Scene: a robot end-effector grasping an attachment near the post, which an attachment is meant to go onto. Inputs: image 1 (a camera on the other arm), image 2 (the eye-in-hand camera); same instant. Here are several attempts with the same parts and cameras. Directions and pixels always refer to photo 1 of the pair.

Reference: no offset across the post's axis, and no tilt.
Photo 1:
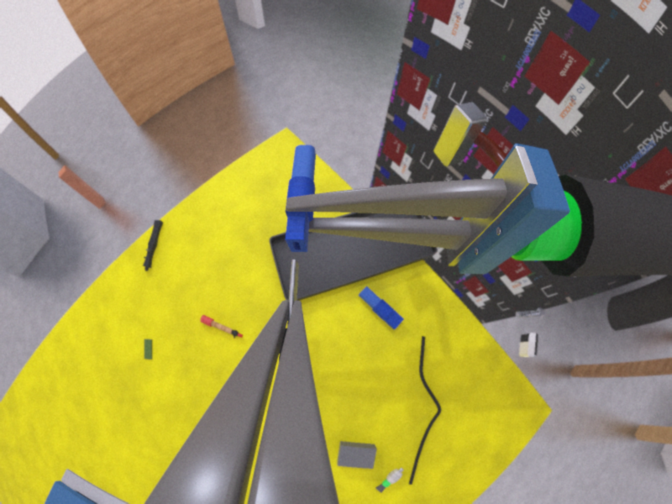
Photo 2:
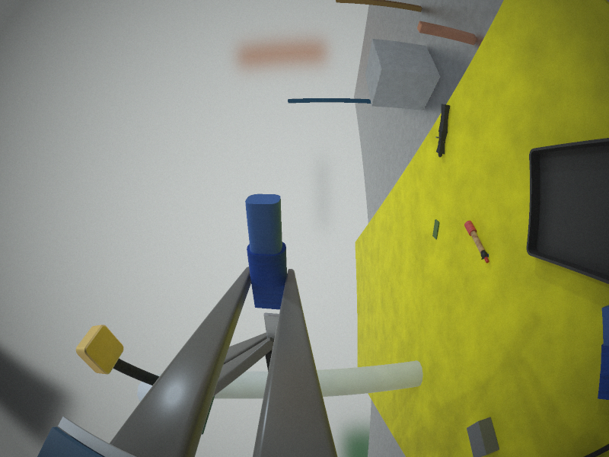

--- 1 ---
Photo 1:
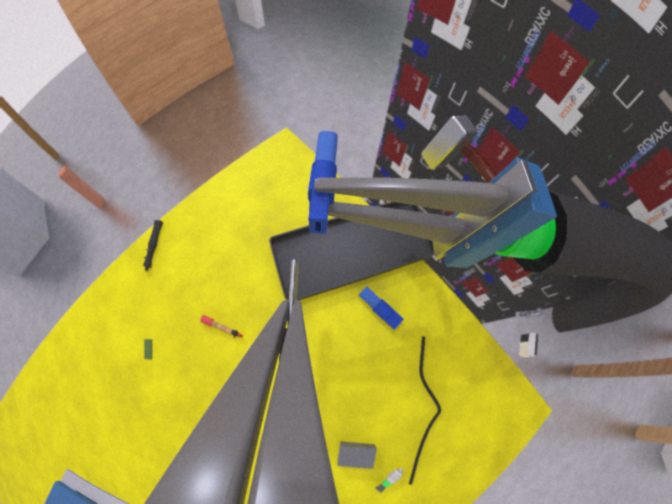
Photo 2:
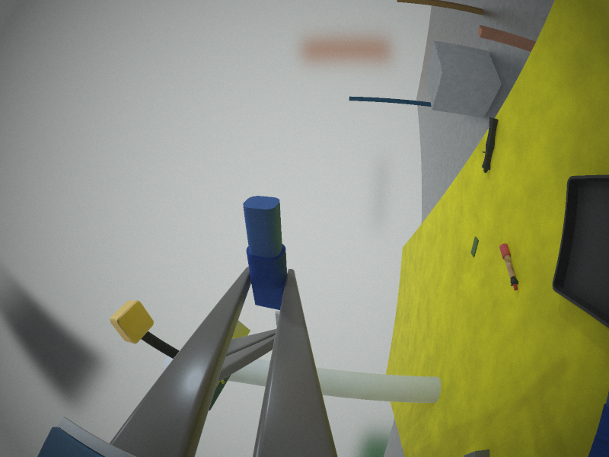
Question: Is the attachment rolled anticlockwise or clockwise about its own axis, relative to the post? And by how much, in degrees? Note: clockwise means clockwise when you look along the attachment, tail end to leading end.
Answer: anticlockwise, 3°
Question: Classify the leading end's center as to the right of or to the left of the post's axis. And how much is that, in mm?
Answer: right, 11.7 mm
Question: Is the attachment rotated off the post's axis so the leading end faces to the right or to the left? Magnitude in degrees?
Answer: left, 3°

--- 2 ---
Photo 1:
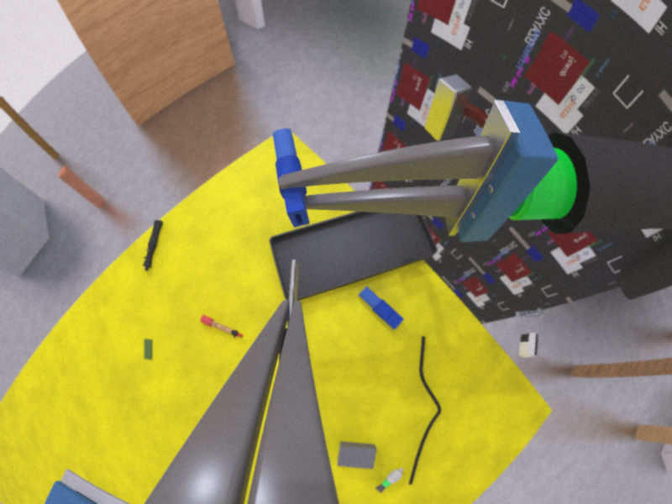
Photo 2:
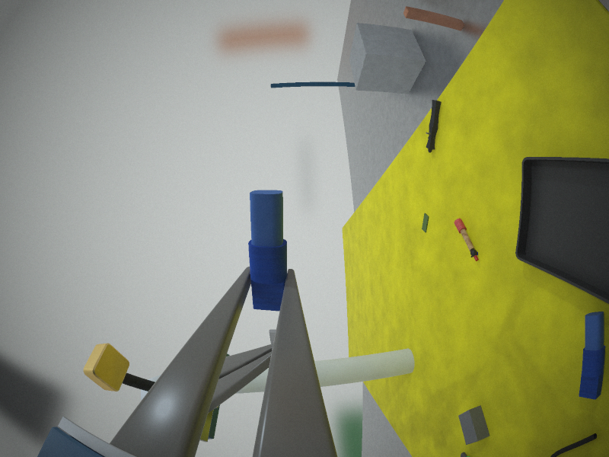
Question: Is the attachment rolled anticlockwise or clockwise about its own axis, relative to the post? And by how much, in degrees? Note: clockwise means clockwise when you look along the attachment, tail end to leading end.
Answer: clockwise, 4°
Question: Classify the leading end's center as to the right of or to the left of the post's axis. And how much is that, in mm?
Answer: left, 0.1 mm
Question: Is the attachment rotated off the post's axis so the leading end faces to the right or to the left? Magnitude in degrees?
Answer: right, 14°

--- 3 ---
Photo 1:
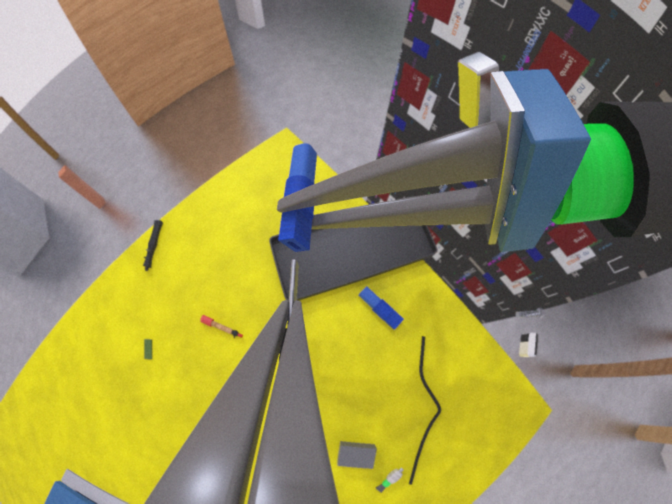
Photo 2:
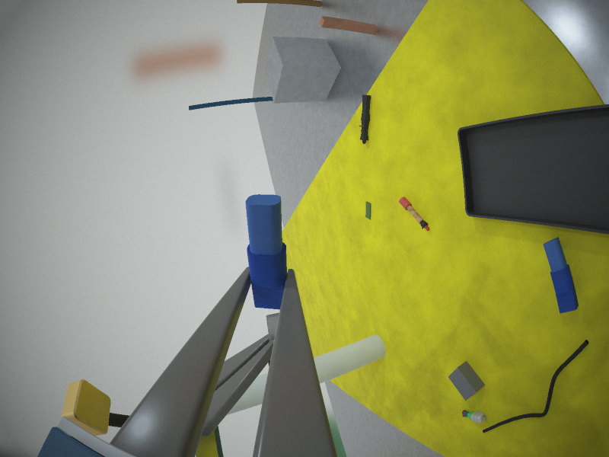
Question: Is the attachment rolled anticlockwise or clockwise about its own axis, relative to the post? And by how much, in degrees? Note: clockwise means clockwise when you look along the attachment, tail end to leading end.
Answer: clockwise, 22°
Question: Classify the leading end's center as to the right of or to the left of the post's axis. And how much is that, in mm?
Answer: left, 1.4 mm
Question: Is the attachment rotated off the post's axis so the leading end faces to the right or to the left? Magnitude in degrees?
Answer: left, 1°
